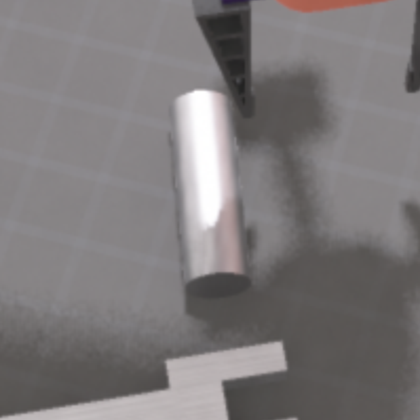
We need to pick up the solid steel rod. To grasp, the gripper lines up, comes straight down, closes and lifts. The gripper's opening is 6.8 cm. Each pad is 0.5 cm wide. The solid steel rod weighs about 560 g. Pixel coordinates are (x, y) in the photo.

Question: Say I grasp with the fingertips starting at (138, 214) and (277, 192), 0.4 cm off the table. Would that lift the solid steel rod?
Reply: Yes
